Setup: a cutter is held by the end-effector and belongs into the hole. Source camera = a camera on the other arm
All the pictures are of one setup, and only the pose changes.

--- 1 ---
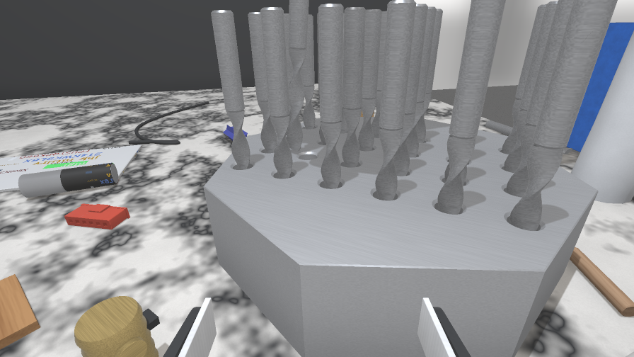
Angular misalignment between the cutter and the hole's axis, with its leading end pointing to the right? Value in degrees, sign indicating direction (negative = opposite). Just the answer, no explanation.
-5
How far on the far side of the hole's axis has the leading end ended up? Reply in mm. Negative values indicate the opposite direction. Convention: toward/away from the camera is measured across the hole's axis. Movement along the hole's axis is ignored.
+7.2
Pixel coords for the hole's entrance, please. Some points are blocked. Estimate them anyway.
[307, 155]

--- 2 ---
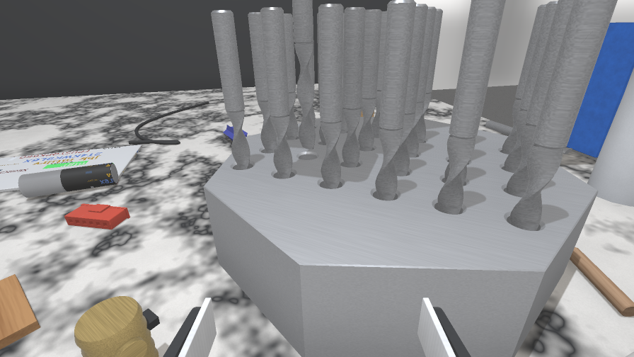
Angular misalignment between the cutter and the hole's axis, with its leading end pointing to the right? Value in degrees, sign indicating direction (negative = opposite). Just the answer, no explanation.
0
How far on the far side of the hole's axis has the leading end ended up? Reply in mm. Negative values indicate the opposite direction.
0.0
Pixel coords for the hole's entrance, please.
[307, 155]

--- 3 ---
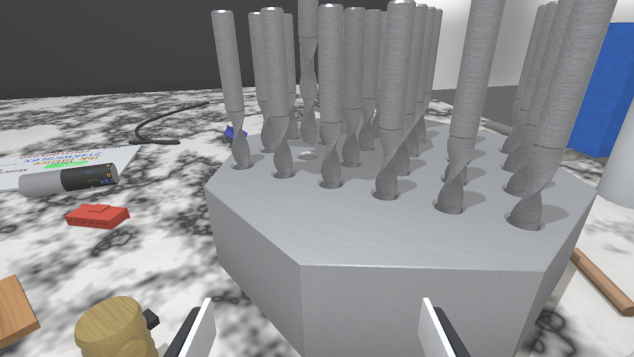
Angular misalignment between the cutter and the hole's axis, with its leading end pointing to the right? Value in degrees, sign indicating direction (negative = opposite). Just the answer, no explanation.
-2
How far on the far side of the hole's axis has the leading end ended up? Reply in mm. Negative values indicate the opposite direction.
+1.3
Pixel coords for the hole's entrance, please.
[307, 155]

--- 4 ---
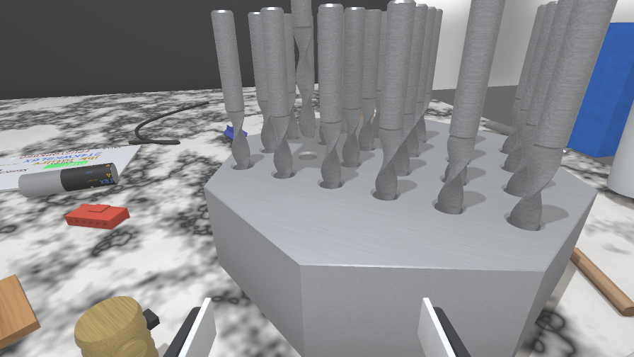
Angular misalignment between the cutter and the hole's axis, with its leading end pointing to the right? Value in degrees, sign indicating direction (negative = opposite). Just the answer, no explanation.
+1
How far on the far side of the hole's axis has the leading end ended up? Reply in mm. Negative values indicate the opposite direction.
-0.1
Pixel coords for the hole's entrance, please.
[307, 155]

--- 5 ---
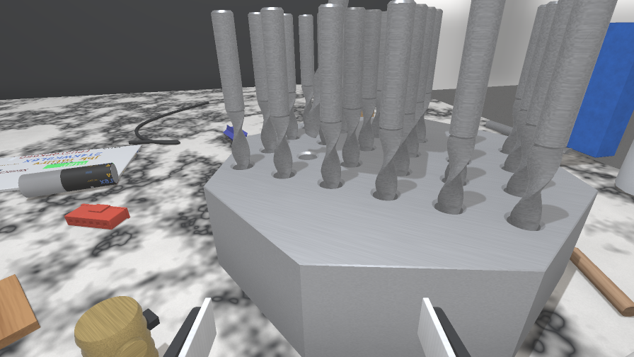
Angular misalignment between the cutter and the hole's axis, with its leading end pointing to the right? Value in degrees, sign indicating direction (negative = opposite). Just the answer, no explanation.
-13
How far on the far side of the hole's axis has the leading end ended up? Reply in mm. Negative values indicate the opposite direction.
+6.0
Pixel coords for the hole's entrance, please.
[307, 155]
